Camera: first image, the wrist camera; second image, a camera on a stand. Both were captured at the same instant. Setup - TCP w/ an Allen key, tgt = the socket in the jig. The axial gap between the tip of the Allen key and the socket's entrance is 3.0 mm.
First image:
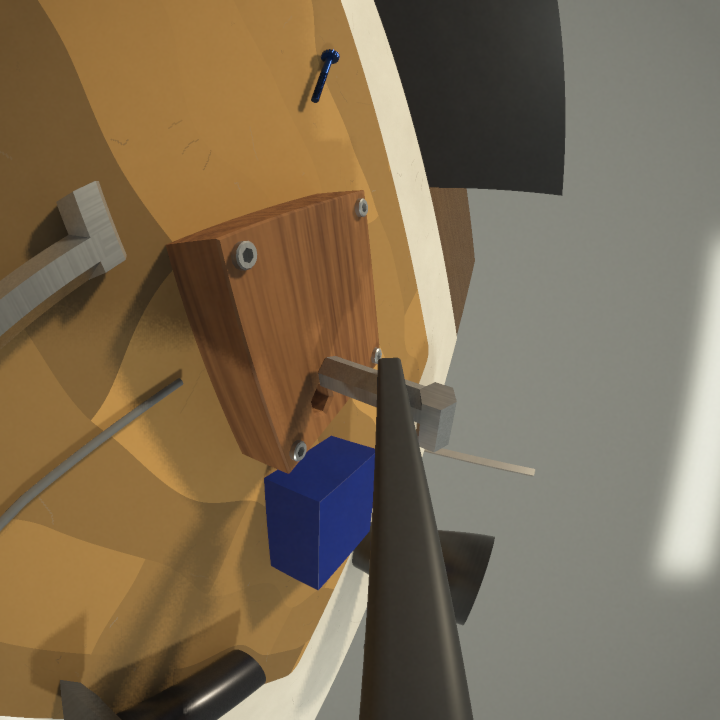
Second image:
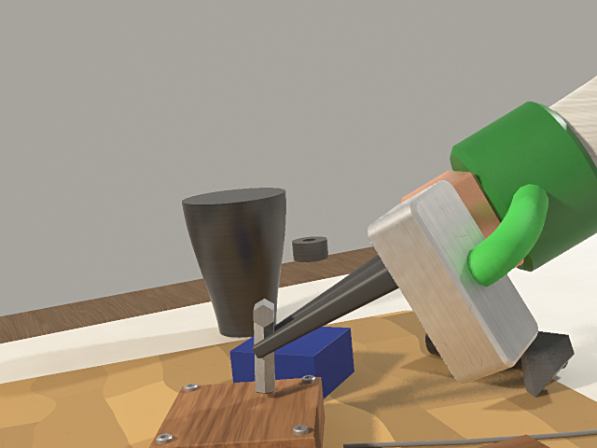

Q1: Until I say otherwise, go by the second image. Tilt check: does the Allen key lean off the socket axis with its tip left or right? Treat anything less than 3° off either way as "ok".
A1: Left
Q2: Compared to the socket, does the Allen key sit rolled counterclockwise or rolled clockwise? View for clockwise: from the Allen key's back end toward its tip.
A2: Counterclockwise
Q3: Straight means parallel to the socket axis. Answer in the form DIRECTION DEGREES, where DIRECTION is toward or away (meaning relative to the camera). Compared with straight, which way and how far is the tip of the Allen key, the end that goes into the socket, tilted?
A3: toward 5.0
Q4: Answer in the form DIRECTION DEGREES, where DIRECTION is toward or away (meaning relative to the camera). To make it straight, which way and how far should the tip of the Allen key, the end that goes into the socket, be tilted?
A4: away 5.0
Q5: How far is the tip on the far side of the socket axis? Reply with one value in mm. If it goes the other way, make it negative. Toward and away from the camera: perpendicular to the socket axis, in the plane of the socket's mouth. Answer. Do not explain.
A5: -11.0
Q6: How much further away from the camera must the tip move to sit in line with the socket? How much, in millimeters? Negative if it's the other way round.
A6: 11.0
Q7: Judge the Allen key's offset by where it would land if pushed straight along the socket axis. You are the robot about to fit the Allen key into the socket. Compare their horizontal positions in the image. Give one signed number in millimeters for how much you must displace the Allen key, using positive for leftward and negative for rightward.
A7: -2.1 mm
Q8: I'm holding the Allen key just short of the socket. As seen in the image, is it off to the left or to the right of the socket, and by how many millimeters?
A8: To the left, 2.1 mm
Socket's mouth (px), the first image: [322, 398]
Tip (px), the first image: [326, 370]
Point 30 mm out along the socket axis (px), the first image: [413, 421]
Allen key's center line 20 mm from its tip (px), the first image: [387, 392]
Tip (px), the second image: [265, 391]
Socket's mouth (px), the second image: [269, 388]
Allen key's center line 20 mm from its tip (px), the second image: [264, 346]
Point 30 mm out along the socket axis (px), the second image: [263, 324]
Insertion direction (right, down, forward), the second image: [0.09, 0.98, 0.16]
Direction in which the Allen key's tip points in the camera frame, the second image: [0.02, 1.00, 0.07]
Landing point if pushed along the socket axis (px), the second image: [266, 397]
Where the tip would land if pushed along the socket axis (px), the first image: [317, 368]
